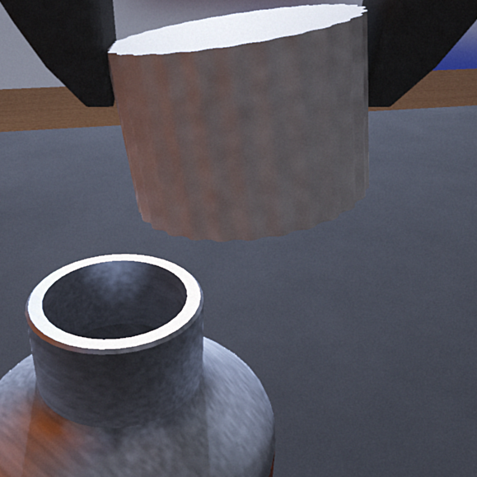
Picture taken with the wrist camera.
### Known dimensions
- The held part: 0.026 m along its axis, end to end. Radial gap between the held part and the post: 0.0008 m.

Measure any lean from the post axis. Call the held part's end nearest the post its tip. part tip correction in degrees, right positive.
-8
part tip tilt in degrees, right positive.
8
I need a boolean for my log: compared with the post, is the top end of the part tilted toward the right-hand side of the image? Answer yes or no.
no
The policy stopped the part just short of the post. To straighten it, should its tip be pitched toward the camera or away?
Its tip should be pitched away from the camera.
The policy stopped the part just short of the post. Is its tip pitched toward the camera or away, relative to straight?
Its tip is pitched toward the camera.
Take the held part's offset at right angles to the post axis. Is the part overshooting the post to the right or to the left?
right
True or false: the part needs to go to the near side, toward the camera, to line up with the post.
True
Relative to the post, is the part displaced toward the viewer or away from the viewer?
Away from the viewer
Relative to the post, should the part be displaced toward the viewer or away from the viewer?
Toward the viewer
